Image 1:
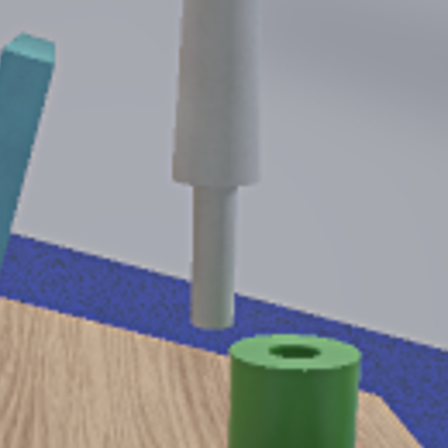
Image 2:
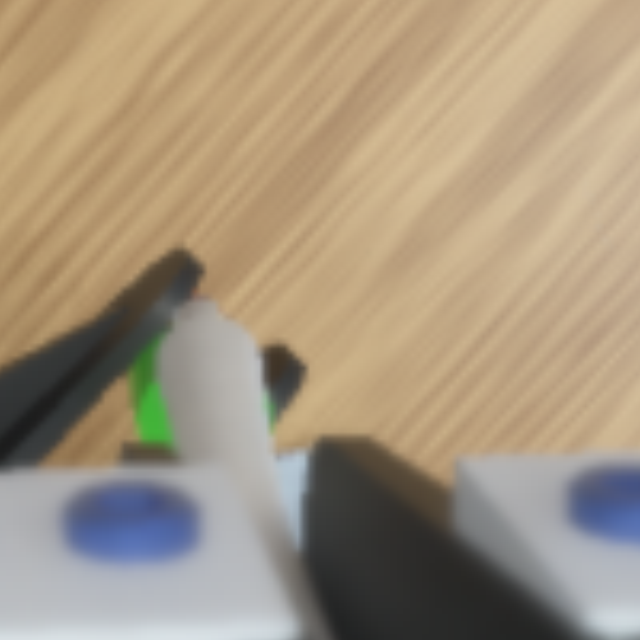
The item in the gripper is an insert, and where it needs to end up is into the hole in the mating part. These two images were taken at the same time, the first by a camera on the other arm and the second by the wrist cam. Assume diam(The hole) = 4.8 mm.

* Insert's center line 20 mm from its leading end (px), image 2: (212, 387)
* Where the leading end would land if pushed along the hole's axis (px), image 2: (198, 317)
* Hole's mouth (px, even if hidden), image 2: (205, 423)

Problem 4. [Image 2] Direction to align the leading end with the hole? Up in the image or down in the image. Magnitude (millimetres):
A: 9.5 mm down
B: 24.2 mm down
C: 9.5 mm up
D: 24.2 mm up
A

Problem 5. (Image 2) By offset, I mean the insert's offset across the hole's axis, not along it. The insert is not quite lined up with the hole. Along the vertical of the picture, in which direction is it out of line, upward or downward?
Upward
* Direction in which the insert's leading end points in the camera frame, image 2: [0.06, -0.20, 0.98]
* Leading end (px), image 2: (199, 320)
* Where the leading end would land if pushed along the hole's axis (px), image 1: (211, 333)
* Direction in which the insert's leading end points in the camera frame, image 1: [0.00, 0.95, 0.30]

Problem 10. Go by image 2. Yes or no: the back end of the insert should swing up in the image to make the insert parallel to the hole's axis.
Yes

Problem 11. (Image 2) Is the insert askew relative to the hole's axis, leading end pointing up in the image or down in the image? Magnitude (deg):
3° up

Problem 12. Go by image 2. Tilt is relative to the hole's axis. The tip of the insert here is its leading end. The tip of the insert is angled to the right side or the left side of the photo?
It is angled to the right side.
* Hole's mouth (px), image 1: (294, 351)
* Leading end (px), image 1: (211, 323)
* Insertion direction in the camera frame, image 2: [0.02, -0.16, 0.99]
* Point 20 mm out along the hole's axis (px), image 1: (303, 132)

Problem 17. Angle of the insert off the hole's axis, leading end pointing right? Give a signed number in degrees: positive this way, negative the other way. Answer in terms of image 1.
-1
